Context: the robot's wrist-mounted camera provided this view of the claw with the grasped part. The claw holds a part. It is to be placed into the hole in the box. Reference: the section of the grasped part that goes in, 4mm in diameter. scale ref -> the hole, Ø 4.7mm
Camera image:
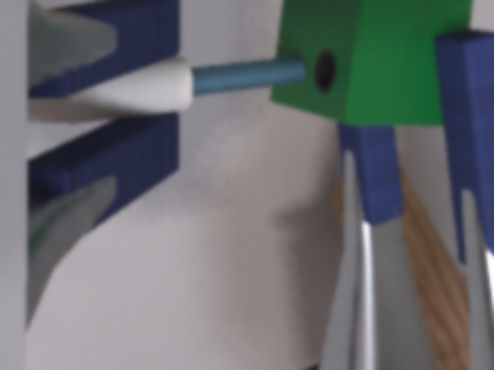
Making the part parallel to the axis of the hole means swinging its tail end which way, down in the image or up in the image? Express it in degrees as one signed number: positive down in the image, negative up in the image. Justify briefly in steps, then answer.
Tip at (302, 69)
30 mm back along its center line: (91, 93)
If it were straight, that would be at (96, 57)
The difference has a component of 36.3 px down in the image
At about 7.77 px/mm, that's 36.3 / 7.77 = 4.7 mm
Its tail end leans asin(4.7 / 30) = 9° that way, so its tip points up in the image
=> -9
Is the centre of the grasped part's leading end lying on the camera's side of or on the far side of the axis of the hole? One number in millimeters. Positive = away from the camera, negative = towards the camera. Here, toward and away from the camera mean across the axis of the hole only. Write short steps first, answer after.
Tip at (302, 69), hole at (325, 71)
Gap along the axis ≈ 1.7 mm
Pushed straight in, it lands at (312, 69)
Its miss has a component of 12.8 px away from the camera
Scale that way ≈ 3.37 px/mm
Offset = 12.8 / 3.37 = 3.8 mm
=> 3.8
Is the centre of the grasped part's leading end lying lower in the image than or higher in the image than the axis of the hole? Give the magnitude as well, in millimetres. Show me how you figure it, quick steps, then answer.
Tip at (302, 69), hole at (325, 71)
Gap along the axis ≈ 1.7 mm
Pushed straight in, it lands at (312, 69)
Its miss has a component of 1.3 px up in the image
Scale that way ≈ 6.81 px/mm
Offset = 1.3 / 6.81 = 0.2 mm
=> Higher, 0.2 mm
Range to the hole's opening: 15.9 cm
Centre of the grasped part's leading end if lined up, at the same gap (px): (315, 71)
